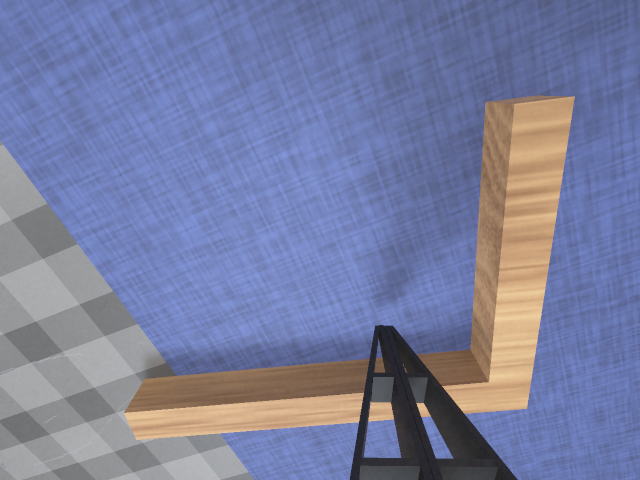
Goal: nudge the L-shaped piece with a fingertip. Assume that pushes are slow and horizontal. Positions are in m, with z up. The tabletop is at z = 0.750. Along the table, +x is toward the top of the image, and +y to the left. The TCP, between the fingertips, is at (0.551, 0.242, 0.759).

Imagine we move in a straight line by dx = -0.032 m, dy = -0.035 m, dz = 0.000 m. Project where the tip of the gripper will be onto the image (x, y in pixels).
(466, 397)

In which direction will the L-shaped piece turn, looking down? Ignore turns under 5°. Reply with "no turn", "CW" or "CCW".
CW

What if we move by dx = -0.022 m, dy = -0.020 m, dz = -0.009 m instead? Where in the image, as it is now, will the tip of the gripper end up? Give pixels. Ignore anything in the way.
(426, 360)

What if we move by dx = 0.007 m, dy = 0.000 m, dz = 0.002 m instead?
(386, 318)

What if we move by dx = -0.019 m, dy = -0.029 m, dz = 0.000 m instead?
(457, 371)
